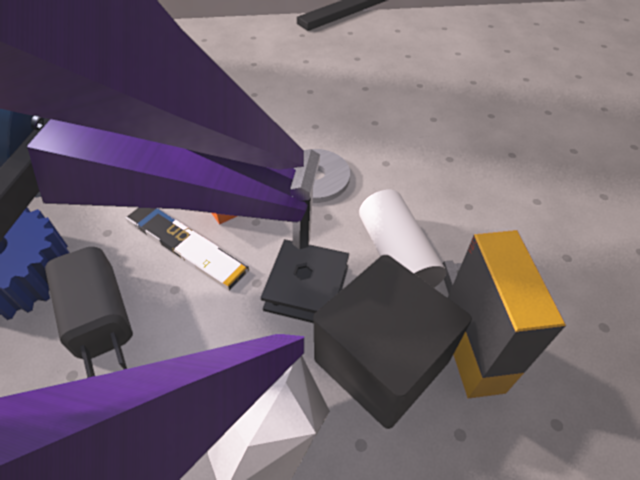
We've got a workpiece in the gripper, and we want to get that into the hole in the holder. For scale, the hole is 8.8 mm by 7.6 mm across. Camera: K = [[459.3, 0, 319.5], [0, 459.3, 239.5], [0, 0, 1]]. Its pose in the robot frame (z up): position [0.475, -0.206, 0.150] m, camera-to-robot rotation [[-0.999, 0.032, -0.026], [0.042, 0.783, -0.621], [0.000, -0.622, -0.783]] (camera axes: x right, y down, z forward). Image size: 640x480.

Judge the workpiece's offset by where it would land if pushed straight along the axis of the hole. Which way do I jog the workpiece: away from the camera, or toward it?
toward

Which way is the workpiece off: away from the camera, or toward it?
away

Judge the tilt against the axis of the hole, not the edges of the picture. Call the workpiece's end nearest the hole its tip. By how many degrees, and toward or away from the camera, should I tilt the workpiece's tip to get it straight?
8 degrees, toward the camera.

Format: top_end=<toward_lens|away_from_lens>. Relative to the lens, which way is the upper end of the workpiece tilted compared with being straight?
top_end=toward_lens

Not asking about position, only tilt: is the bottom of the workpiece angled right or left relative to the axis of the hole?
Left

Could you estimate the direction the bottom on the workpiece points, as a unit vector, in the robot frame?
[0.04, -0.13, -0.99]

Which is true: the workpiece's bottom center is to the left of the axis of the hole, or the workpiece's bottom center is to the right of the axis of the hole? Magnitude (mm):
0.6 mm left

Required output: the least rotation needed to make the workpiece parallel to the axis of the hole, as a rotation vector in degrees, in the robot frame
[8, 2, 0]
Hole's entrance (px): [304, 271]
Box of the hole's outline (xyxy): [295, 264, 312, 278]
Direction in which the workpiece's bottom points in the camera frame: [-0.05, 0.51, 0.86]
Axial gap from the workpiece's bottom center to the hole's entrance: 21.5 mm
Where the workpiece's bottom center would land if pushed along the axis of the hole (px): [302, 269]
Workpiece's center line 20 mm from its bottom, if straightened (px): [299, 212]
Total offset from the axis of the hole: 1.3 mm
